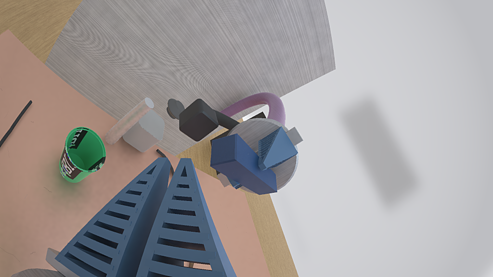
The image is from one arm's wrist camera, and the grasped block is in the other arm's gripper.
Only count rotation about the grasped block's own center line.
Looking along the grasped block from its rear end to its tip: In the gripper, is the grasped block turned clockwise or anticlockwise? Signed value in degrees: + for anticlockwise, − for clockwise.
18
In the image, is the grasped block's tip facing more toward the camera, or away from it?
Toward
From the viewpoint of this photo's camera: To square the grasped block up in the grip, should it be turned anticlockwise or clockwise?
Anticlockwise
